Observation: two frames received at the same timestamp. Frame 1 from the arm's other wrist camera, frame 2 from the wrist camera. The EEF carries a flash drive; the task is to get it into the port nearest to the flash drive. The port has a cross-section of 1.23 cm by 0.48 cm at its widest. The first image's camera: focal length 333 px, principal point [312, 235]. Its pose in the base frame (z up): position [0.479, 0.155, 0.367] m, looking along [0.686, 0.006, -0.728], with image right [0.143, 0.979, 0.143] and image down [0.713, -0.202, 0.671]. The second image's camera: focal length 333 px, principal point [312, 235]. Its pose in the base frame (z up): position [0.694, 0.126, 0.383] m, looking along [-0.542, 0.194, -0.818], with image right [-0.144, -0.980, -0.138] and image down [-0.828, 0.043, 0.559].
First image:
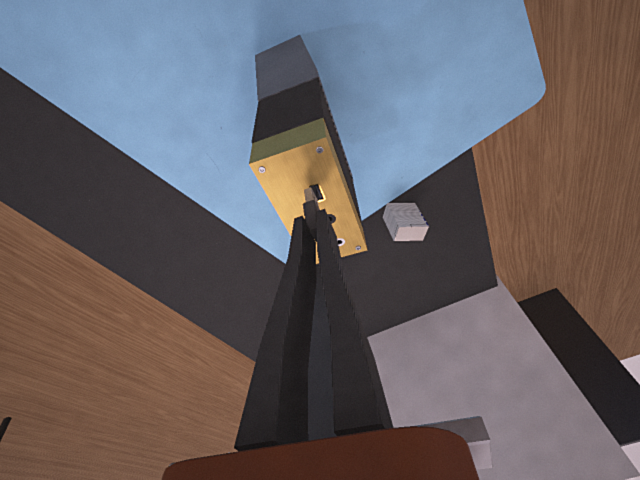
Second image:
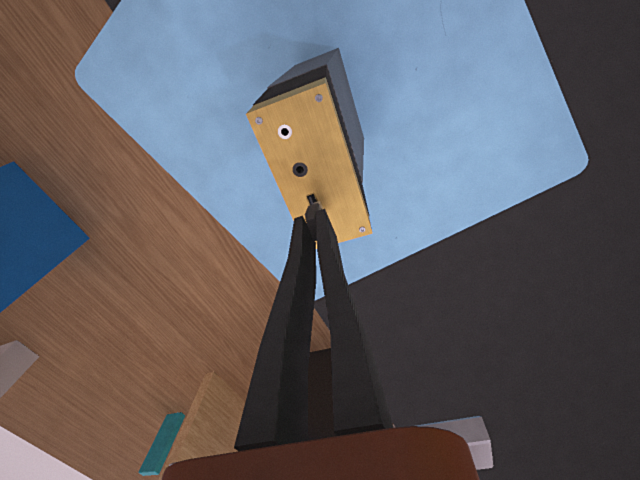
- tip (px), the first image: [310, 194]
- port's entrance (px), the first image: [317, 192]
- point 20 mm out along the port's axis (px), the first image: [319, 214]
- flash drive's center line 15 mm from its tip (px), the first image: [314, 214]
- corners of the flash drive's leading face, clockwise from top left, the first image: [303, 189], [310, 186], [317, 199], [310, 202]
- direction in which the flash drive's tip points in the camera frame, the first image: [-0.12, -0.79, 0.60]
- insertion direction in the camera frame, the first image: [-0.04, -0.70, 0.71]
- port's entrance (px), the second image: [313, 203]
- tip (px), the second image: [320, 210]
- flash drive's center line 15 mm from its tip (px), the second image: [317, 219]
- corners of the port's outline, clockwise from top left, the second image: [306, 196], [313, 193], [320, 210], [313, 212]
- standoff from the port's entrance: 5 mm
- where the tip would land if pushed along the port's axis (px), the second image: [320, 207]
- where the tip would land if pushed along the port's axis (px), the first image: [310, 189]
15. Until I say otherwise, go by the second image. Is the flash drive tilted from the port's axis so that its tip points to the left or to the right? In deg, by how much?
5 degrees right
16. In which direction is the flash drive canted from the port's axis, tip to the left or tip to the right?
right
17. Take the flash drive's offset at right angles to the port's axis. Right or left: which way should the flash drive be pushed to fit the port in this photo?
It should be pushed to the left.
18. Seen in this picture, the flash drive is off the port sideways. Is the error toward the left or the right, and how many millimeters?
Toward the right, 4 mm
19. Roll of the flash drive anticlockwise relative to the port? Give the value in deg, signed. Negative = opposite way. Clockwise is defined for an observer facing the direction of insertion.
+1
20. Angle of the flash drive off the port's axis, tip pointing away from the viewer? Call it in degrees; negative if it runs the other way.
+8
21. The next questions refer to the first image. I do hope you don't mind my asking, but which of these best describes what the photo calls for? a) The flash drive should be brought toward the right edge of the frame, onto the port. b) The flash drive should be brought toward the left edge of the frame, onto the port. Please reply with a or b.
a
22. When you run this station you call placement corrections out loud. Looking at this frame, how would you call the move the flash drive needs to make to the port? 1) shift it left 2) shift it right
2
